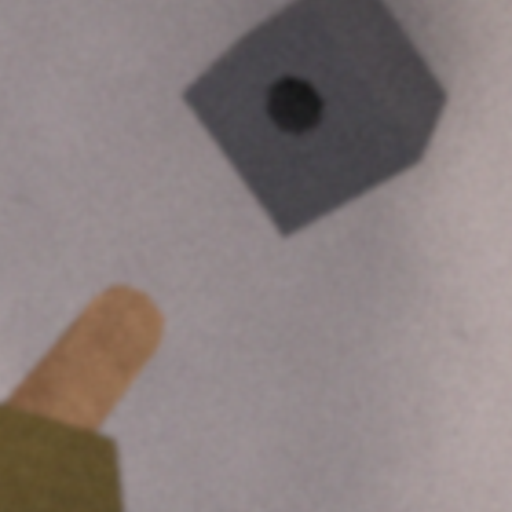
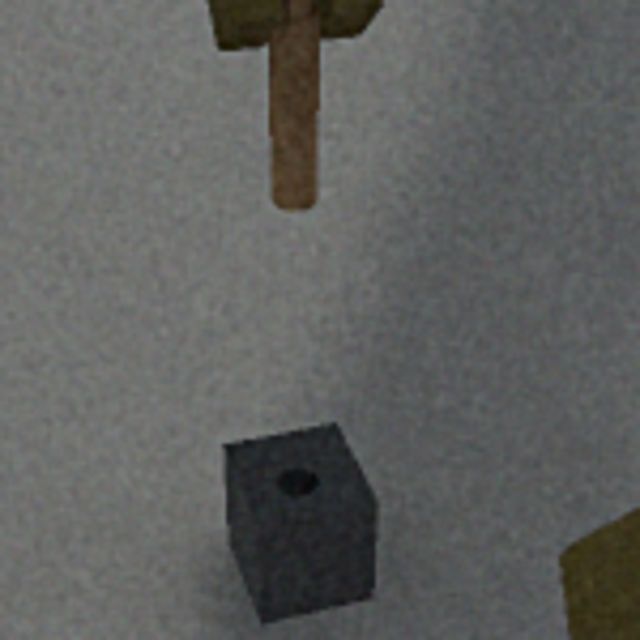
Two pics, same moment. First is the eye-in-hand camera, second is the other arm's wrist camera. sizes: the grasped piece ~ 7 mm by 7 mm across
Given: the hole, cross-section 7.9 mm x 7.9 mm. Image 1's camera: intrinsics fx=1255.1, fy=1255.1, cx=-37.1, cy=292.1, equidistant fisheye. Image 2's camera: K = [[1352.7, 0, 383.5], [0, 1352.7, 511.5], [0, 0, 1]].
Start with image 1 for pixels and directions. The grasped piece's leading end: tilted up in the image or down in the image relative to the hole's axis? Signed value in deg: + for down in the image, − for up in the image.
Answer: 0.0
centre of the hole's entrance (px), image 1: [294, 105]
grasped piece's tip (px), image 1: [128, 319]
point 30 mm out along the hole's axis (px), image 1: [226, 194]
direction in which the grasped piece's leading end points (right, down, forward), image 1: [0.48, -0.46, 0.75]
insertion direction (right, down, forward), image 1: [0.48, -0.46, 0.75]
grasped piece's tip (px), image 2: [294, 200]
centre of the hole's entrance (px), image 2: [296, 482]
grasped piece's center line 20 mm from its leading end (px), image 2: [293, 81]
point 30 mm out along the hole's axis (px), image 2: [295, 352]
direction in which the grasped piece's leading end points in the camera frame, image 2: [-0.04, 0.74, 0.67]
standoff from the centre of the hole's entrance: 60 mm
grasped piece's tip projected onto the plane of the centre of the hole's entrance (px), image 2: [296, 482]
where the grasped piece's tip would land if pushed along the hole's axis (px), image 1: [294, 105]
